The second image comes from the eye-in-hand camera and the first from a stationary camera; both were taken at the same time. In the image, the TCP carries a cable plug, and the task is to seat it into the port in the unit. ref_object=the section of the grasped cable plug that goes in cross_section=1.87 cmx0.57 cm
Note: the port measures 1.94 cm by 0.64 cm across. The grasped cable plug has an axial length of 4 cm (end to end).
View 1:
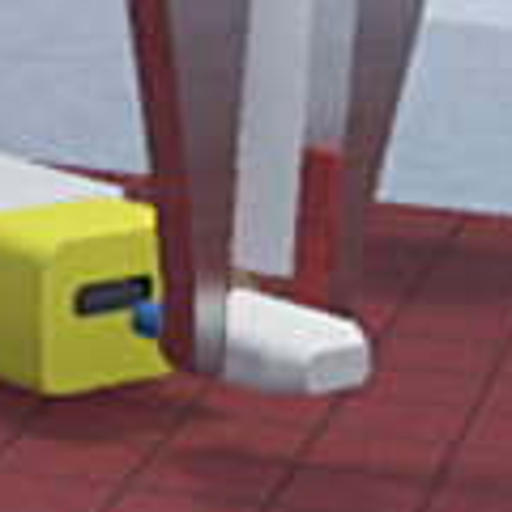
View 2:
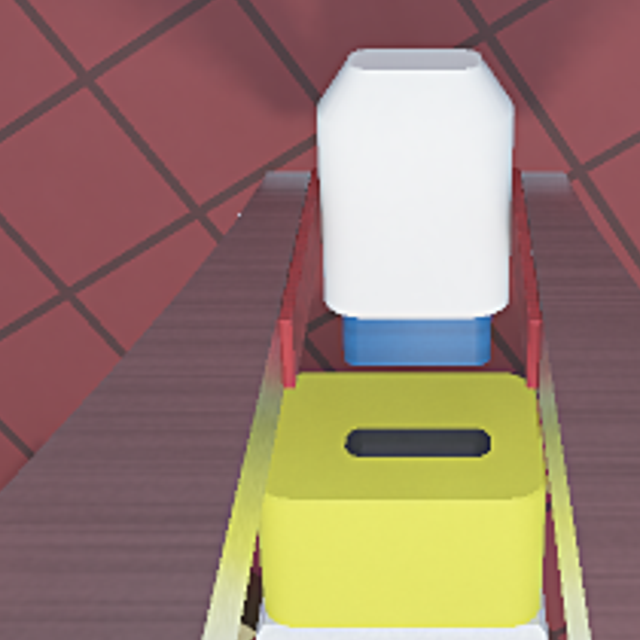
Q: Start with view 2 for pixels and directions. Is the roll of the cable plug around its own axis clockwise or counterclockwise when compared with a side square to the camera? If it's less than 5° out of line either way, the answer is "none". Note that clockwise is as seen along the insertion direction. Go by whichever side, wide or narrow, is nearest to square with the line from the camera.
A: none
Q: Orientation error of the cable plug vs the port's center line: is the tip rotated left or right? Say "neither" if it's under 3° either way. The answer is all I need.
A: neither
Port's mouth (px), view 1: (114, 295)
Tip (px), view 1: (169, 313)
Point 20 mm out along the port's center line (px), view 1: (194, 321)
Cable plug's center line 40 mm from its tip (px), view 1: (338, 368)
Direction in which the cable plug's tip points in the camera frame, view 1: [-0.71, -0.17, 0.69]
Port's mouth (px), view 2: (418, 442)
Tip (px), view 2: (417, 354)
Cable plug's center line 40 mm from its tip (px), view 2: (414, 59)
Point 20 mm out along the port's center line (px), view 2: (416, 313)
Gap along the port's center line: 14 mm
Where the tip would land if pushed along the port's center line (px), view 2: (418, 442)
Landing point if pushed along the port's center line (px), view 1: (114, 295)
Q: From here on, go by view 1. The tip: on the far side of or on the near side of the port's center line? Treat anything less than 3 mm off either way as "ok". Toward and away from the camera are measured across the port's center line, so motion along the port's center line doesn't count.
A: ok
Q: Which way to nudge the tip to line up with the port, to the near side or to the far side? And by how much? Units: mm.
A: 0 mm
